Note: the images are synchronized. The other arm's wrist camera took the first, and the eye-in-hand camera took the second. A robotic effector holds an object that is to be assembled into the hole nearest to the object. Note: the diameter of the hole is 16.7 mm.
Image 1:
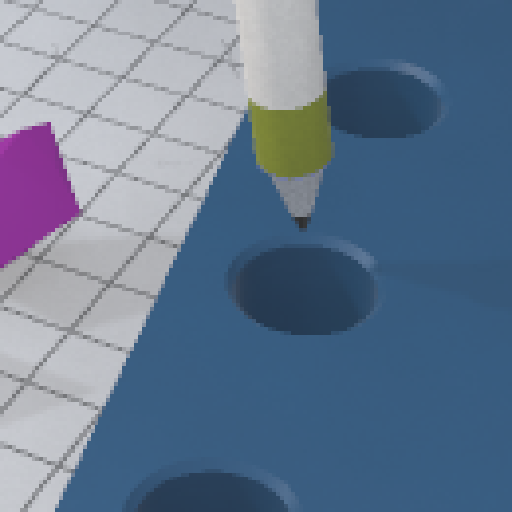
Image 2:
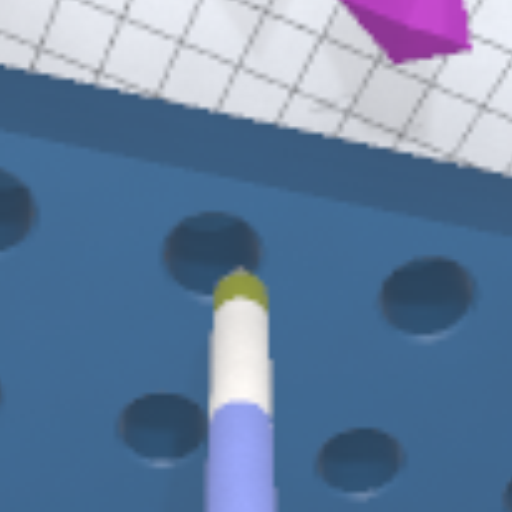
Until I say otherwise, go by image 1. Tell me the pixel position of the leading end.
(303, 228)
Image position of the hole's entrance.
(306, 282)
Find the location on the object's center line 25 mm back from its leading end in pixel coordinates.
(282, 55)
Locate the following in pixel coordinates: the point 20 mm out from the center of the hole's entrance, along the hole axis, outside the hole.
(310, 142)
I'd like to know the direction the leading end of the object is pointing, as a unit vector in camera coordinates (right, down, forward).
[0.14, 0.84, 0.52]
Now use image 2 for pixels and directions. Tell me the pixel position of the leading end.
(240, 268)
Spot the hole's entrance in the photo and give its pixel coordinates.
(212, 258)
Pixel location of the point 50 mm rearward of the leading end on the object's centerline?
(240, 417)
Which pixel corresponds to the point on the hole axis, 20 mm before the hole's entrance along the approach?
(216, 321)
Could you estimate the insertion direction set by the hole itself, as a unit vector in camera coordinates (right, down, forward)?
[-0.05, -0.62, 0.79]
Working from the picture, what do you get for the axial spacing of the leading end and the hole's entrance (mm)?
4.4 mm
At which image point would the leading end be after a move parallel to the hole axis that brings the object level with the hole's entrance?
(239, 255)
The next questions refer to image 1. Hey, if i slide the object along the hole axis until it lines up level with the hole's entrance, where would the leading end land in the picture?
(302, 257)
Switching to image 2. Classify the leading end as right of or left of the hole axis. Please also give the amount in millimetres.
Right, 4.7 mm
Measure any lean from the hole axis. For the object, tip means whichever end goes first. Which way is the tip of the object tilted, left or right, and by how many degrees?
Right, 2 degrees
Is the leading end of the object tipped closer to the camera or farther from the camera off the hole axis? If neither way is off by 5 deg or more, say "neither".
Farther
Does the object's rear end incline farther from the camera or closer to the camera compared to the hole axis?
Closer
